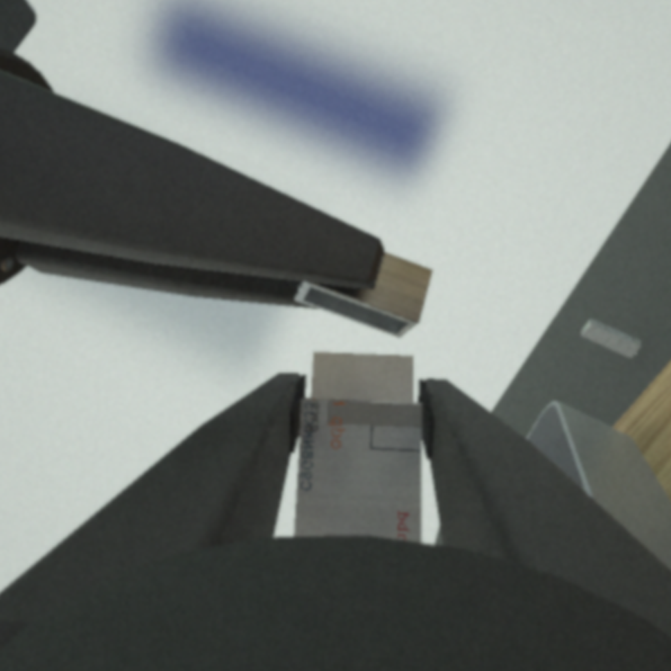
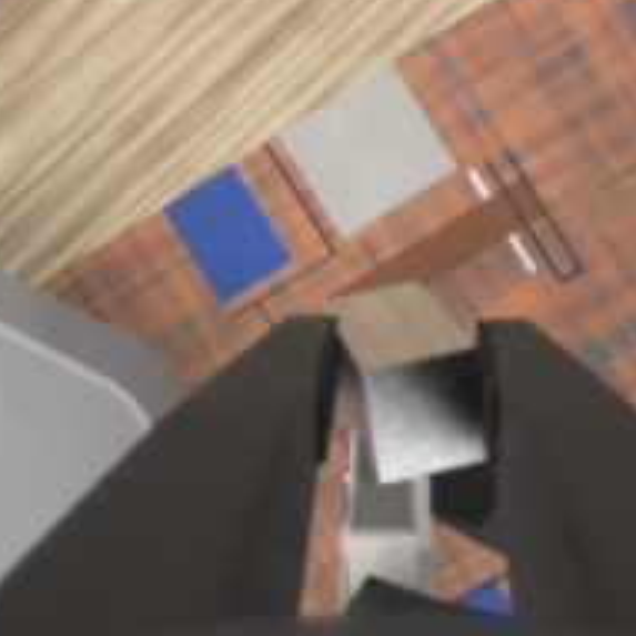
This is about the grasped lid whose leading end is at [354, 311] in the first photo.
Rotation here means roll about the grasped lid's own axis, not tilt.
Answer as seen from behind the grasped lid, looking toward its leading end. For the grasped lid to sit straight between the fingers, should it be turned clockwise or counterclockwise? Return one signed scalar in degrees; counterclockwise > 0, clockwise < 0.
-14

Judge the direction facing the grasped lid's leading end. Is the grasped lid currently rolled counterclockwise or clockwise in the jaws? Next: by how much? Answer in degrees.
clockwise, 14°

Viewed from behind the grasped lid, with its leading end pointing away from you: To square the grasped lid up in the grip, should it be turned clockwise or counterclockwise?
clockwise

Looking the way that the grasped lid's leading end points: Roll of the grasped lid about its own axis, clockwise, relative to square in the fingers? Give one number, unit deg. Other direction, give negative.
-14
